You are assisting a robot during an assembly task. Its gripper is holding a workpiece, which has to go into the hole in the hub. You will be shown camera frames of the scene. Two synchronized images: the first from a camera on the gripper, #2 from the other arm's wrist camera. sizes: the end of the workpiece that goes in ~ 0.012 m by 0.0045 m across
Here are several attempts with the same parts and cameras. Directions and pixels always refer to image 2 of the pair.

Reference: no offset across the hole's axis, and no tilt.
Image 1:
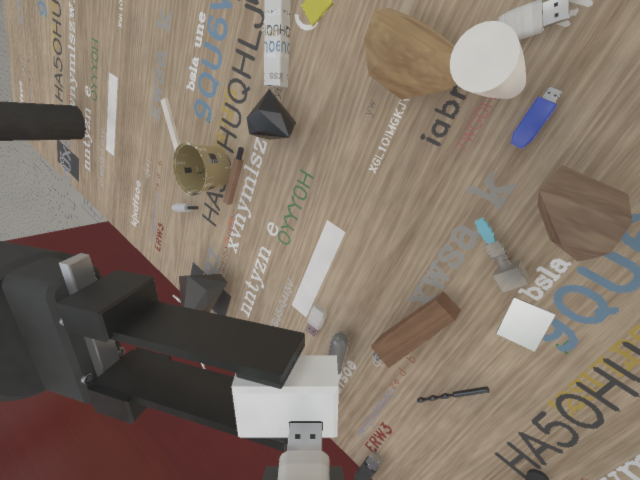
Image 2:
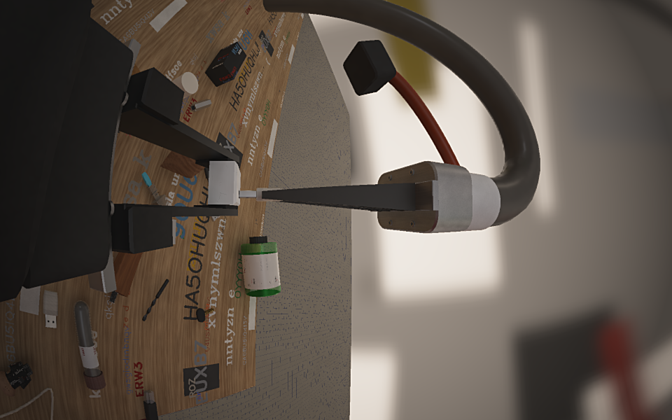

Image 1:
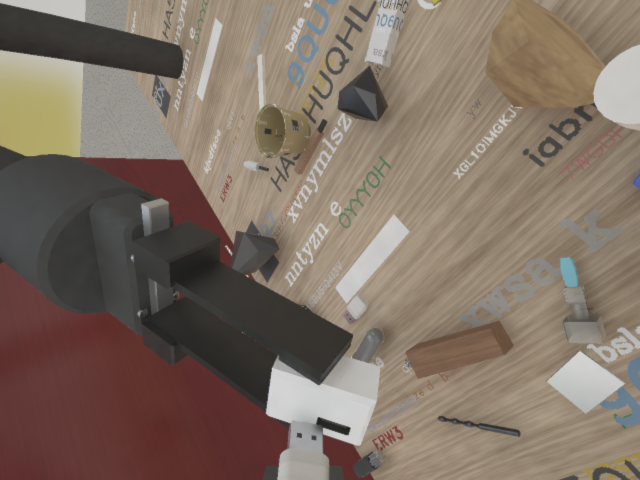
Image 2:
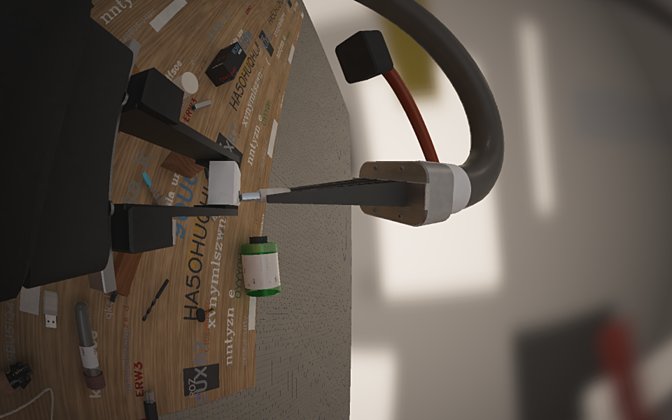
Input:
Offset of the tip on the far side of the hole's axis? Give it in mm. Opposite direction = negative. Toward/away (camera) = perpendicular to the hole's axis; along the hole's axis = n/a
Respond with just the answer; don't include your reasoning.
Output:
-9.8
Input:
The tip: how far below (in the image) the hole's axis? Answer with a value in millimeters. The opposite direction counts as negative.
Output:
2.2
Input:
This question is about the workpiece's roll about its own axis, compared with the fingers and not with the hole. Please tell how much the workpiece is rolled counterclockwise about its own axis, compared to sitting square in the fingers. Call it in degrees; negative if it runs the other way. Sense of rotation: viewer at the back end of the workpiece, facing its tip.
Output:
-14
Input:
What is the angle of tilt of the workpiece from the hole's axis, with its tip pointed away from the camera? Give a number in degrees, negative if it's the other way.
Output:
-13
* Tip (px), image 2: (240, 197)

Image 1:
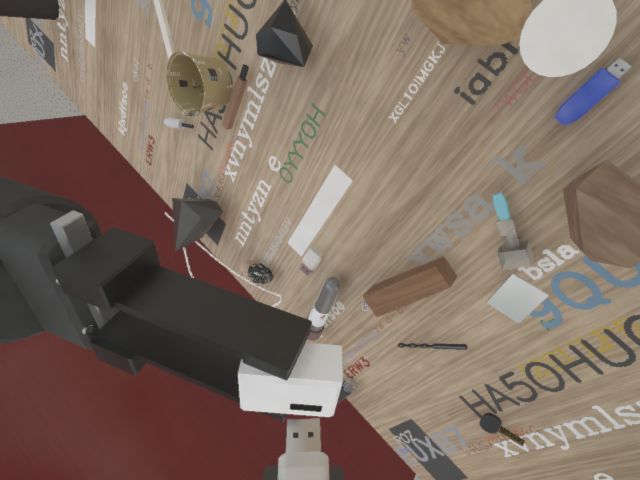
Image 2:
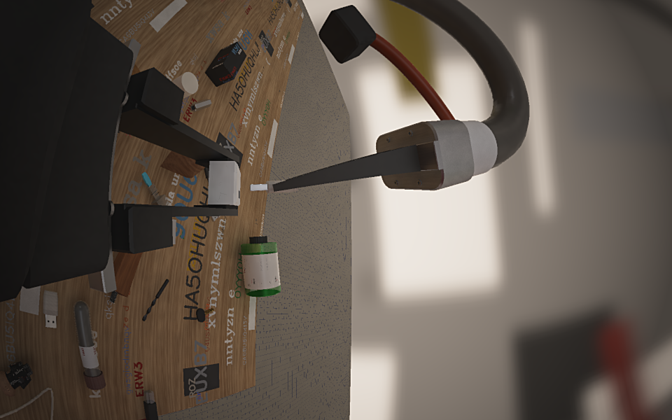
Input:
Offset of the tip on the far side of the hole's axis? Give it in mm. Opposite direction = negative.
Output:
-0.3
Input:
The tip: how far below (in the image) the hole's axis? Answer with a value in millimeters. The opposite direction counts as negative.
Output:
-4.8
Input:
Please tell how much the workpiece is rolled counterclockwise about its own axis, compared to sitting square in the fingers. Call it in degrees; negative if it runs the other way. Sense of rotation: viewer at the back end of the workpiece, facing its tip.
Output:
0
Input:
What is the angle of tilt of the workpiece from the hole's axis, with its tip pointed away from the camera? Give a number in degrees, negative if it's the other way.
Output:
-4
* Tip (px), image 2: (249, 187)
